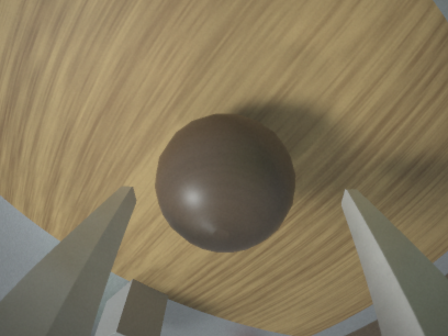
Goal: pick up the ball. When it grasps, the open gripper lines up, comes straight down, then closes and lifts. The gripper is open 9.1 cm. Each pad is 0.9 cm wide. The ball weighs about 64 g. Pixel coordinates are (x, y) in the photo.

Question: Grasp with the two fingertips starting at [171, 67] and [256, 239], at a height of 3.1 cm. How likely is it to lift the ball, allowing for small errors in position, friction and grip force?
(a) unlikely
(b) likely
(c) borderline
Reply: b
